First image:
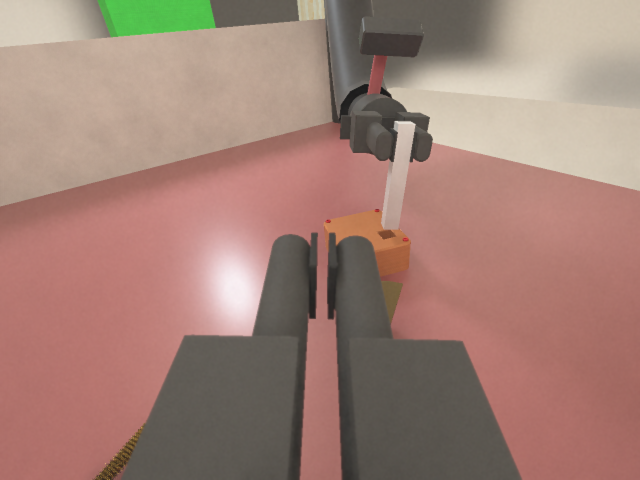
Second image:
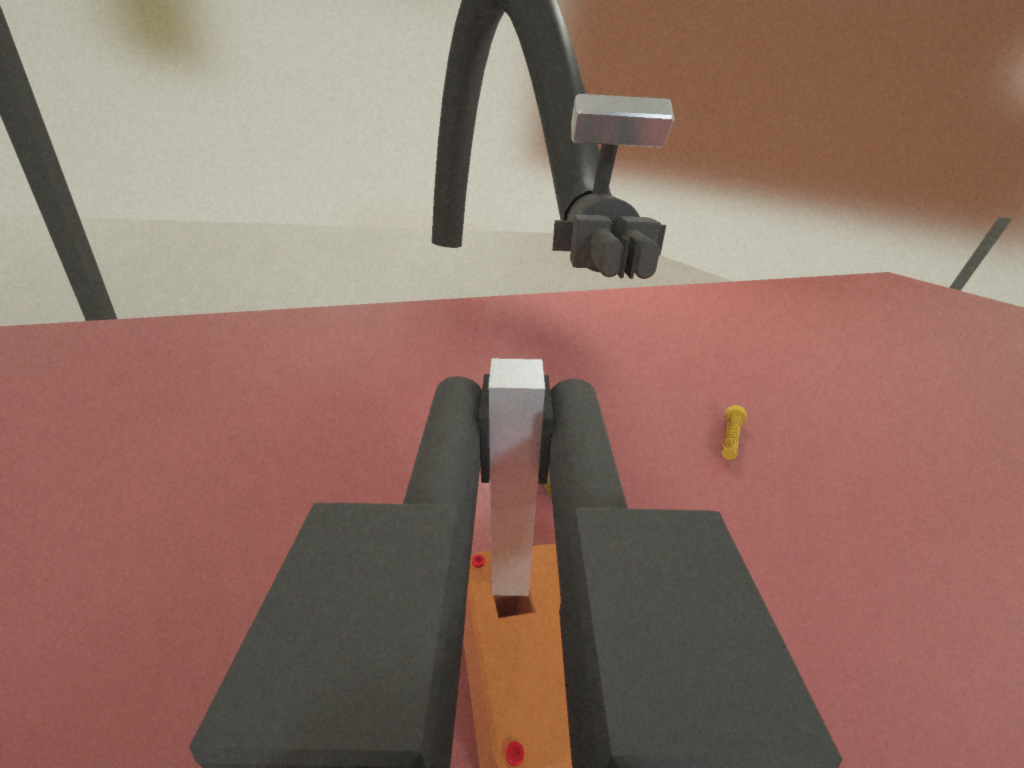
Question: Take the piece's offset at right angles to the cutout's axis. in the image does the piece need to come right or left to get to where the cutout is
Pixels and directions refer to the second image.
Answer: right

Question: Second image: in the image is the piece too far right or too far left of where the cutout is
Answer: too far left

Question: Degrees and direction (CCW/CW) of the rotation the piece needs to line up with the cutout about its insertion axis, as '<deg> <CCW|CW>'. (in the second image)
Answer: 14 CCW

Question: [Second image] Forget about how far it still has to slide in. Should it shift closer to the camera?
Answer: Yes

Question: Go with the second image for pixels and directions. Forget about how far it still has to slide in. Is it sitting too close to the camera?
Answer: No

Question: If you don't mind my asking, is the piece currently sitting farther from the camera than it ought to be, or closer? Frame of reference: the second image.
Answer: farther

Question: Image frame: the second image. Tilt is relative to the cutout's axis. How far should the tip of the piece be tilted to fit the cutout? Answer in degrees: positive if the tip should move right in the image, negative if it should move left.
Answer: -6°

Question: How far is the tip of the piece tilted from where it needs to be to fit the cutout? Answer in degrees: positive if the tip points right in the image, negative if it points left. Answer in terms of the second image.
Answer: +6°

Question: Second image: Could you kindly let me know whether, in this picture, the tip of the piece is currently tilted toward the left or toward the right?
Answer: The tip is tilted toward the right.

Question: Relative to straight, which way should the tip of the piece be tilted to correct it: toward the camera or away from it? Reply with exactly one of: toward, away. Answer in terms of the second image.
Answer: toward

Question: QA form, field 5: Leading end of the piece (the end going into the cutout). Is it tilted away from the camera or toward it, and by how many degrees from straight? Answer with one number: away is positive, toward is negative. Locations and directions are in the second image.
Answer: 5°

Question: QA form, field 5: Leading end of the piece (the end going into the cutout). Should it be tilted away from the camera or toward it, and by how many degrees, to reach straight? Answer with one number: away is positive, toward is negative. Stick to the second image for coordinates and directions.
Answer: -5°
